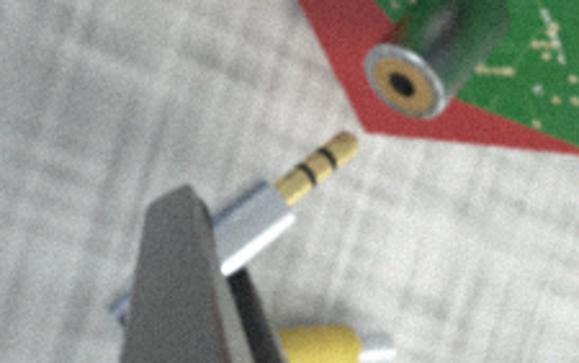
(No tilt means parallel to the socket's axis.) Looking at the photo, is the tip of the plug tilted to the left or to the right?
To the right.
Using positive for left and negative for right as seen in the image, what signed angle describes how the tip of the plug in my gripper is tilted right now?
-10°
